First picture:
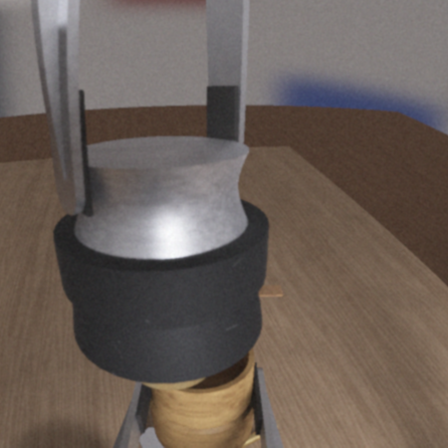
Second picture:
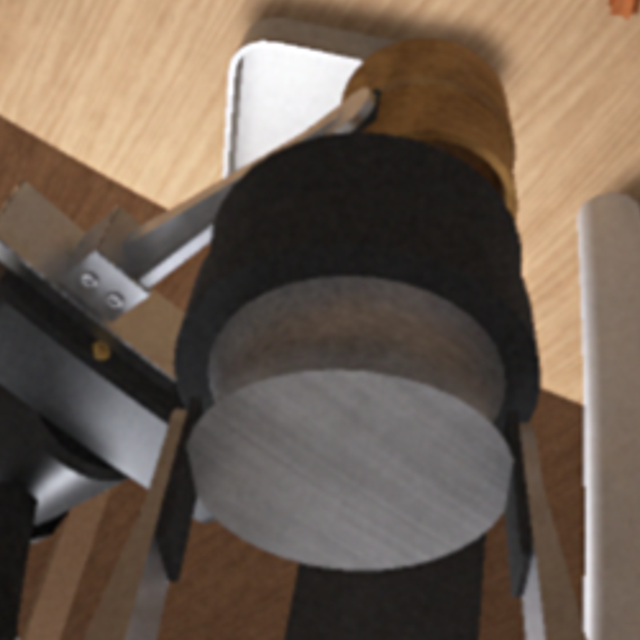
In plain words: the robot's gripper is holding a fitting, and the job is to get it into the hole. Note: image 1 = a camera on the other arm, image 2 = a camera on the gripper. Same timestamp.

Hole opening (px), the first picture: [200, 354]
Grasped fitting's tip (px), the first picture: [171, 359]
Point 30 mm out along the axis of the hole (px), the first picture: [198, 282]
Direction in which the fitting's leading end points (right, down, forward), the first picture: [0.00, 0.95, 0.30]
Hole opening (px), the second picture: [425, 210]
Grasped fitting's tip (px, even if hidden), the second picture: [369, 209]
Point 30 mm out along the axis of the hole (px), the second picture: [426, 305]
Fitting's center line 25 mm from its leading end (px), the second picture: [363, 288]
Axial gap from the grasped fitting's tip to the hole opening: 0.0033 m
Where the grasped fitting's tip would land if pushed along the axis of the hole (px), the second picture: [370, 200]
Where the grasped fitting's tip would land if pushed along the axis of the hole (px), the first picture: [171, 366]
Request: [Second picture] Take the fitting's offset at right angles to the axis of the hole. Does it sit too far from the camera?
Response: No.
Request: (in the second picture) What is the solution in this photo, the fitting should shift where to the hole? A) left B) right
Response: B
